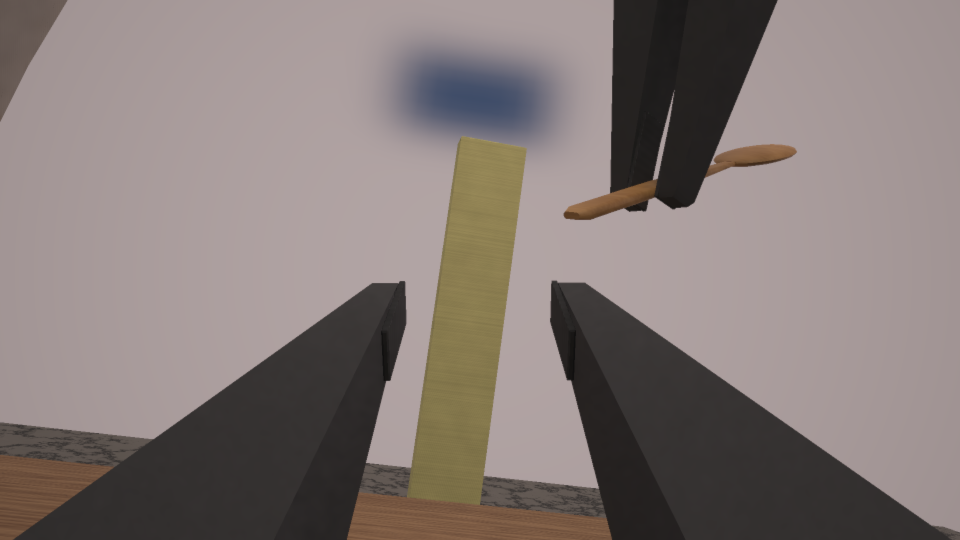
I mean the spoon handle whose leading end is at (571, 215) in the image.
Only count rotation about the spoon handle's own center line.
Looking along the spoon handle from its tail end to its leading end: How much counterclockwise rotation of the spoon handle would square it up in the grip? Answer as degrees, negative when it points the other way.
-8
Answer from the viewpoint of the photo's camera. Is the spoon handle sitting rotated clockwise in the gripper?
yes
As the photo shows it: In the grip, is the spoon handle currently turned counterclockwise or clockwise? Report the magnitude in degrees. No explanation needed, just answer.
clockwise, 8°
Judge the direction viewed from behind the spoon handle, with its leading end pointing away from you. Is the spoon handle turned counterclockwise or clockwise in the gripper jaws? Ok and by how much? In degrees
counterclockwise, 8°
